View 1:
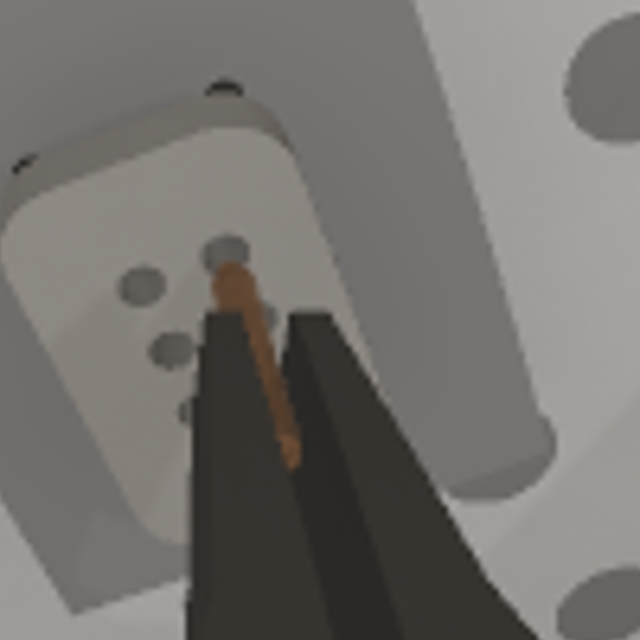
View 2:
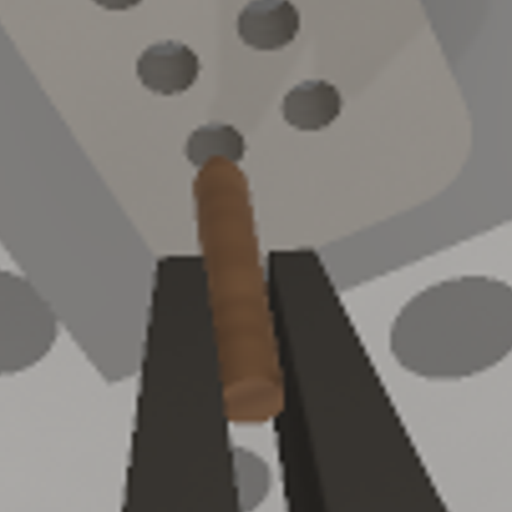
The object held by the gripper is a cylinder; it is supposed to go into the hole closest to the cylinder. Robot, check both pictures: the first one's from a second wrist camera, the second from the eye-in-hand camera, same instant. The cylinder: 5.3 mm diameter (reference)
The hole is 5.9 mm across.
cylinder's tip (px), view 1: (229, 269)
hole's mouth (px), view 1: (225, 255)
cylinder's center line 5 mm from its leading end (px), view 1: (236, 295)
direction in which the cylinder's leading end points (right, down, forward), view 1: [0.00, -0.57, 0.82]
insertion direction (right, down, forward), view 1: [0.00, -0.57, 0.82]
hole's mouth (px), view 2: (215, 147)
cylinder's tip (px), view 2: (217, 166)
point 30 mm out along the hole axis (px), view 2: (245, 355)
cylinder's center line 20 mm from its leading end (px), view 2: (236, 302)
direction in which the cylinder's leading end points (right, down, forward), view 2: [-0.10, -0.51, 0.85]
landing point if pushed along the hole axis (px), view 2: (215, 149)
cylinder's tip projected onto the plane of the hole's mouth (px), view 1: (225, 254)
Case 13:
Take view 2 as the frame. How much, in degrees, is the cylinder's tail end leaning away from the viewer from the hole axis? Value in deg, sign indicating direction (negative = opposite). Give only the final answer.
+0.4
